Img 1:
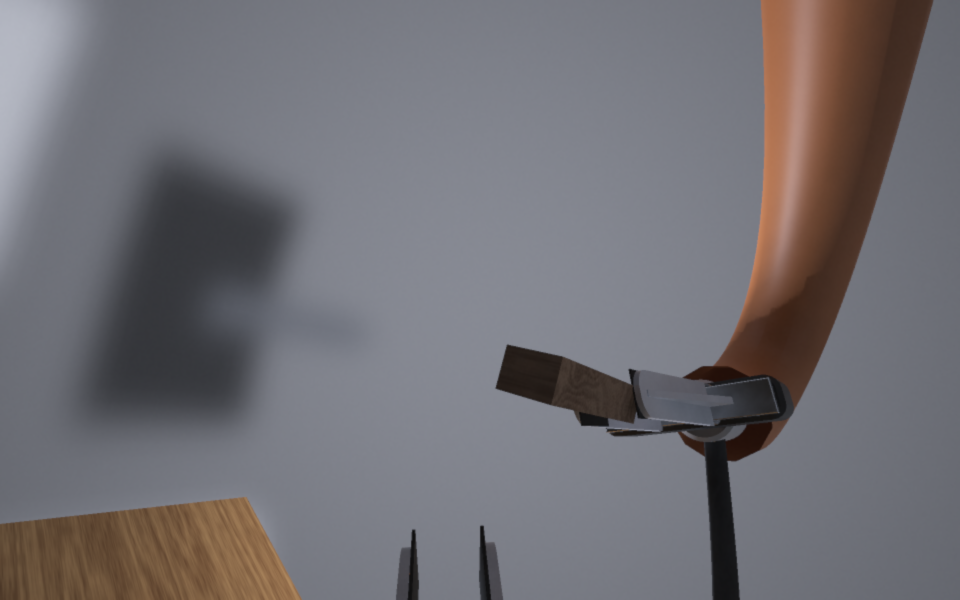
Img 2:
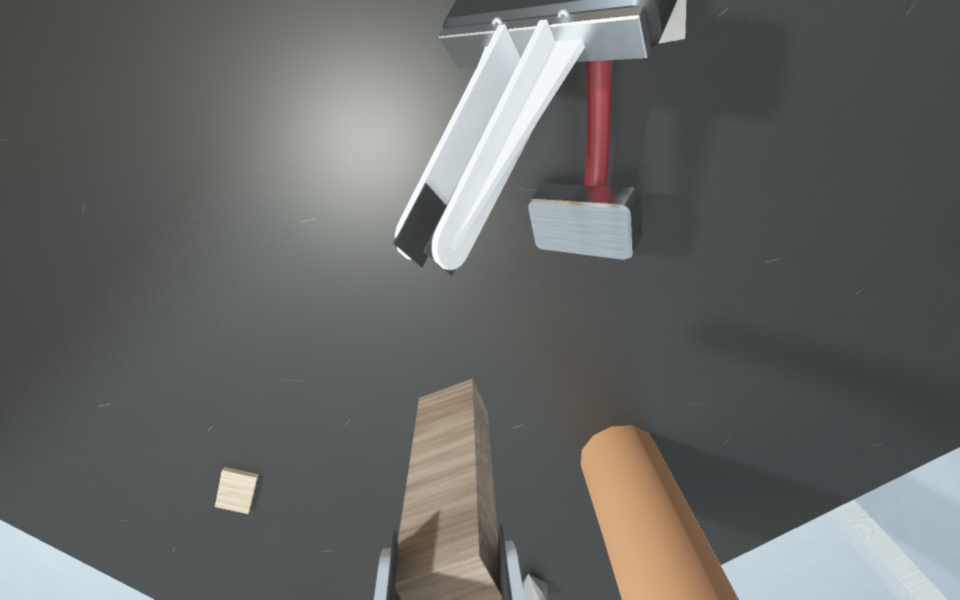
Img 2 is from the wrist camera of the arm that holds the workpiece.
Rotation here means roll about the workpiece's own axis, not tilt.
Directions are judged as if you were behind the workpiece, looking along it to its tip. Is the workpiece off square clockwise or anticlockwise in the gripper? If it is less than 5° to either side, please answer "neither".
anticlockwise
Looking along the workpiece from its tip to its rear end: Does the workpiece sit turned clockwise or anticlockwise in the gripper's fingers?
clockwise
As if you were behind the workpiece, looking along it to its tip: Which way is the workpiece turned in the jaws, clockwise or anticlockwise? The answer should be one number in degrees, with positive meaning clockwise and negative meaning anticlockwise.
-22
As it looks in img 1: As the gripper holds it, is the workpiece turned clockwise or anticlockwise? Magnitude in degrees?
22° clockwise
